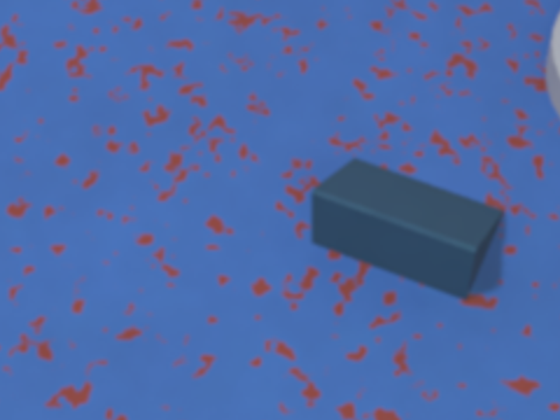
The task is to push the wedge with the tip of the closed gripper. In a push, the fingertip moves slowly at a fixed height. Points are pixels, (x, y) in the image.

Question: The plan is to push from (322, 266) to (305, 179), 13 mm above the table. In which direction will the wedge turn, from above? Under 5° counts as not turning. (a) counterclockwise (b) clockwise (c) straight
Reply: b
